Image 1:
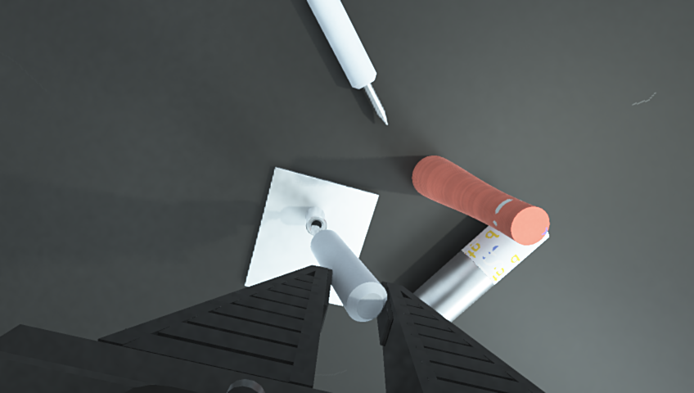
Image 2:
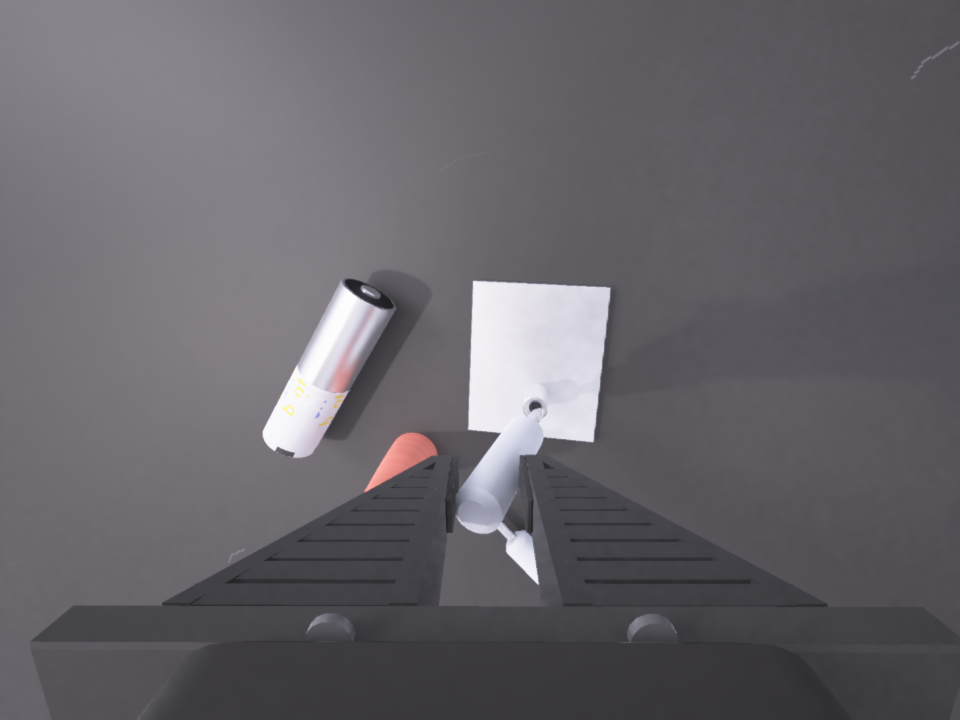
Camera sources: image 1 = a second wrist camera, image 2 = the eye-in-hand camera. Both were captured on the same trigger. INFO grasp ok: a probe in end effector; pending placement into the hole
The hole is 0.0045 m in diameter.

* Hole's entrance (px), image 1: (316, 226)
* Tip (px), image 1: (312, 225)
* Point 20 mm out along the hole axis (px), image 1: (319, 243)
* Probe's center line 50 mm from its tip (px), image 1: (353, 282)
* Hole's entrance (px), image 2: (535, 408)
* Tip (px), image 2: (540, 408)
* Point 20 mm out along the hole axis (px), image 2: (532, 431)
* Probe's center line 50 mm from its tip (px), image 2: (493, 485)
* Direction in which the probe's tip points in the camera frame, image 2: [0.35, -0.26, 0.90]
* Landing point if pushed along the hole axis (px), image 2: (540, 408)
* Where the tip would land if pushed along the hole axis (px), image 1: (312, 225)
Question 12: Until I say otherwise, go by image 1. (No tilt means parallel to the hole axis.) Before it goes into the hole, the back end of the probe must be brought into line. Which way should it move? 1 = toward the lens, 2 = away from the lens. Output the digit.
1
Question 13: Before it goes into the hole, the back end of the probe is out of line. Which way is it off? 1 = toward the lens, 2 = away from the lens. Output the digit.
2
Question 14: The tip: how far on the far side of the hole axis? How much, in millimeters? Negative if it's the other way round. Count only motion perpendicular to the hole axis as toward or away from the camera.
-0.5
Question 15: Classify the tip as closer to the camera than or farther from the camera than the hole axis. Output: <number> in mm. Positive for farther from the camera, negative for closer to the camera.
-0.5
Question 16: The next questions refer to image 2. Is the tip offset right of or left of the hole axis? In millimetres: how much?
Right, 1.8 mm
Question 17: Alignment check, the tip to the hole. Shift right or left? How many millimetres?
Left, 1.8 mm
